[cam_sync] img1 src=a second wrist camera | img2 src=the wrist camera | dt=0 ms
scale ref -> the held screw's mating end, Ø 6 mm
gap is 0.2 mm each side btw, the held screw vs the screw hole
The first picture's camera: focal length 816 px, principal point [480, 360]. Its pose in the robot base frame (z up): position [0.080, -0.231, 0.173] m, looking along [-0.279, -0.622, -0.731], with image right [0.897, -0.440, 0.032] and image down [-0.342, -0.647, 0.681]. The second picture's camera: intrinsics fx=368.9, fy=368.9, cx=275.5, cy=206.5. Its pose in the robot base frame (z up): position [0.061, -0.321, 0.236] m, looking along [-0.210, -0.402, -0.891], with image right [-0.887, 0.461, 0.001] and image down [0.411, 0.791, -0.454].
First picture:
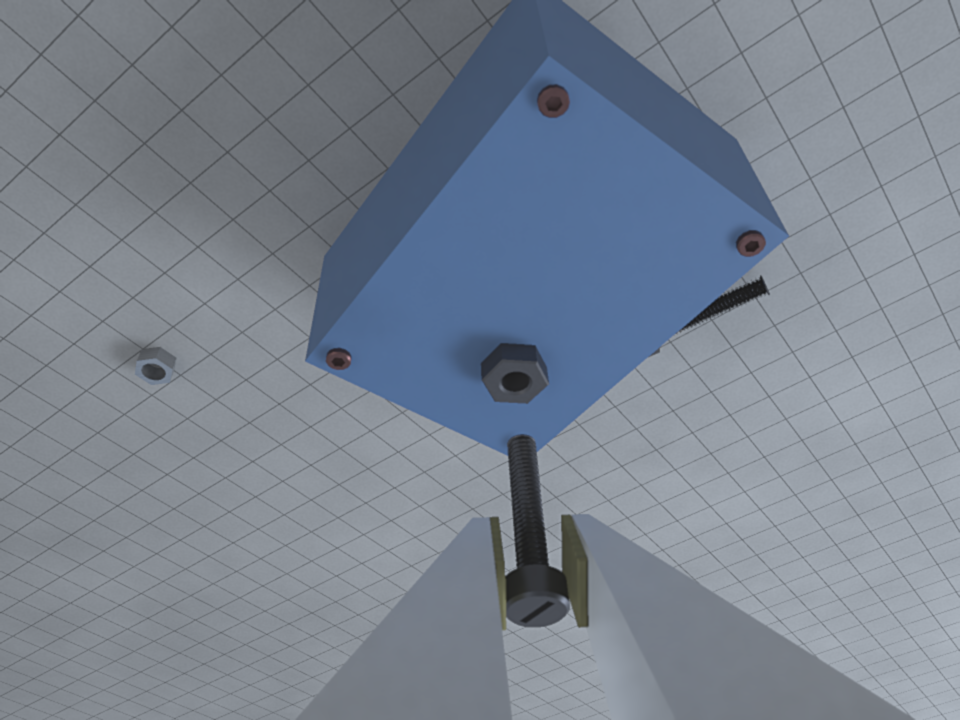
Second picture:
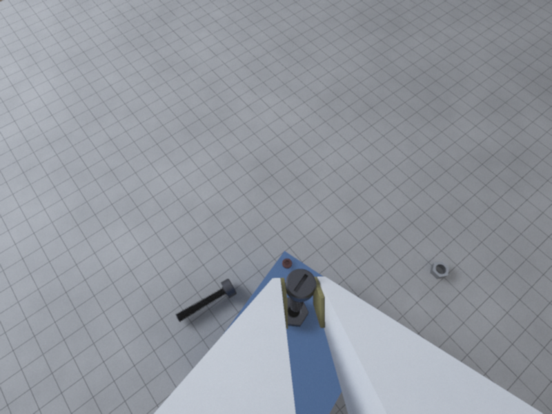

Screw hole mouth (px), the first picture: [515, 383]
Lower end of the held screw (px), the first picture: [521, 443]
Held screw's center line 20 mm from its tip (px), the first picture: [528, 524]
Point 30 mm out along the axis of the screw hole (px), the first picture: [525, 492]
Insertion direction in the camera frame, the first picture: [-0.03, -0.68, 0.73]
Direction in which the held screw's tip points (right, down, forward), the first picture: [-0.03, -0.68, 0.73]
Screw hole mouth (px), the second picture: [293, 310]
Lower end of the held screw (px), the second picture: [295, 305]
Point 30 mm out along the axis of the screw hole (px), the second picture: [297, 296]
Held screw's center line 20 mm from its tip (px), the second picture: [298, 294]
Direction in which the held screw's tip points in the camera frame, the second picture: [0.00, 0.45, 0.89]
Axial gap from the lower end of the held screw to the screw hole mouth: 18.4 mm
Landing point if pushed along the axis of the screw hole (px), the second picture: [294, 313]
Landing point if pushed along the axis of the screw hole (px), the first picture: [515, 379]

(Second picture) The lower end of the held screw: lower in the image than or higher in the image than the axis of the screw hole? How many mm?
1.1 mm lower

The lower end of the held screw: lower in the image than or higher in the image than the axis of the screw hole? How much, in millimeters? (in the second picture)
1.1 mm lower

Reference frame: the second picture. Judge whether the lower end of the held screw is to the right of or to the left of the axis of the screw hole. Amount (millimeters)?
0.1 mm right

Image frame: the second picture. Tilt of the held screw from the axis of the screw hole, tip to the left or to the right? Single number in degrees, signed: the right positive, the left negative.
0.0

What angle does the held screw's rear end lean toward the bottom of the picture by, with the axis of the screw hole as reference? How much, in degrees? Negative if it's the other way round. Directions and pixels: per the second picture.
0.0
